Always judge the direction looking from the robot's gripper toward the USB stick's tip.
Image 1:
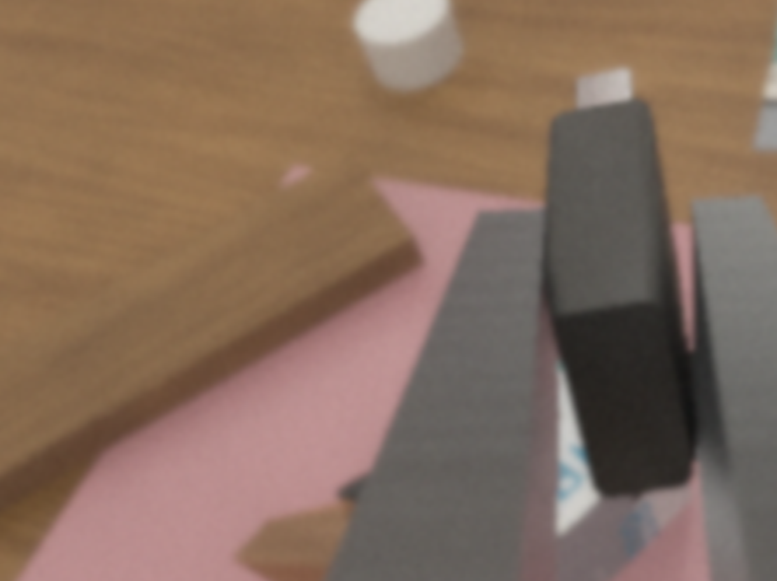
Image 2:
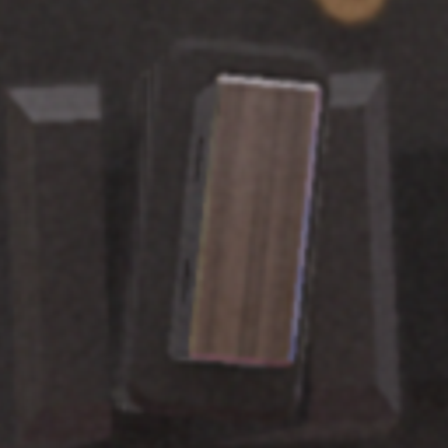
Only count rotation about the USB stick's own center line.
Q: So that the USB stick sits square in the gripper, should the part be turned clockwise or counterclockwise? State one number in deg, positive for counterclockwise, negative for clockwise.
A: -8
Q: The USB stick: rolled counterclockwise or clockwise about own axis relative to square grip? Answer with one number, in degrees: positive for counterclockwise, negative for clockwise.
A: +8
